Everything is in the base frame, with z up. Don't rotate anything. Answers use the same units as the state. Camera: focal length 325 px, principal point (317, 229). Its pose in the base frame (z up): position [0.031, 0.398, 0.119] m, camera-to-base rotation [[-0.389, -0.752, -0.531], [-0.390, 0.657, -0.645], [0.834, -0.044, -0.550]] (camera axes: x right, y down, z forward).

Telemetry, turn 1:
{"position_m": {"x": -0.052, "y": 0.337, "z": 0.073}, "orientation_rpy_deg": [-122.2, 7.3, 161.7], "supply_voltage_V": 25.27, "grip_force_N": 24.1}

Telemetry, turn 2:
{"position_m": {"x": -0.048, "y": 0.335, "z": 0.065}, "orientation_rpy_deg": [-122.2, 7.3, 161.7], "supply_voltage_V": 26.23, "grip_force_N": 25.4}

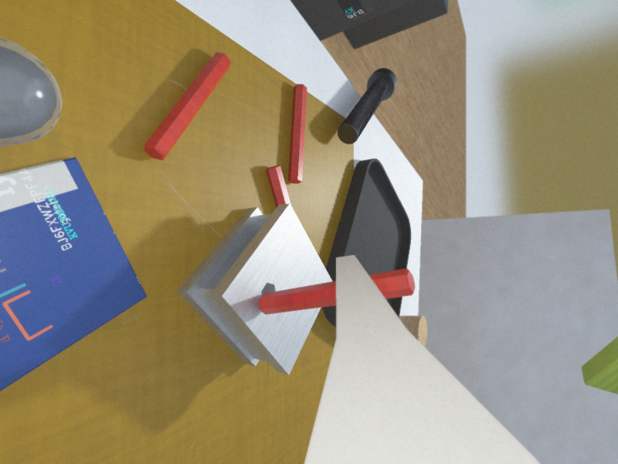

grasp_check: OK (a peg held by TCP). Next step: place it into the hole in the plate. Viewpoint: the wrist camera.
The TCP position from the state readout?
{"x": -0.048, "y": 0.335, "z": 0.065}

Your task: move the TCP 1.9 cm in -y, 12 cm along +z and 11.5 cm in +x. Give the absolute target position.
{"x": 0.067, "y": 0.316, "z": 0.185}

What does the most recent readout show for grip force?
25.4 N
